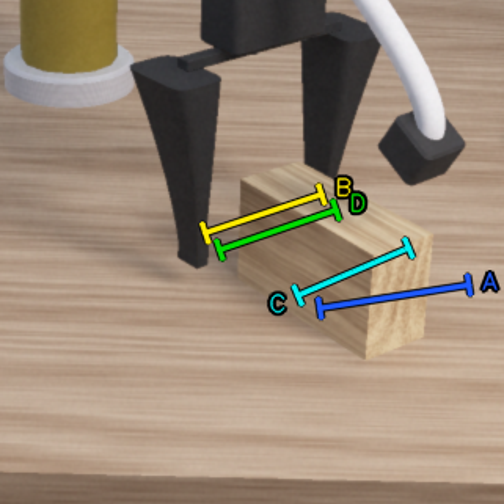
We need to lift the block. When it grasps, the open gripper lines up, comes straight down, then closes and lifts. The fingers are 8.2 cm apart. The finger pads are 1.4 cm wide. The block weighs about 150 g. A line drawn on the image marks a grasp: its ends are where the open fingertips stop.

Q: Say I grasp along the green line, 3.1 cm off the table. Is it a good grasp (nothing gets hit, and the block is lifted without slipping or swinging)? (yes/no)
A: yes
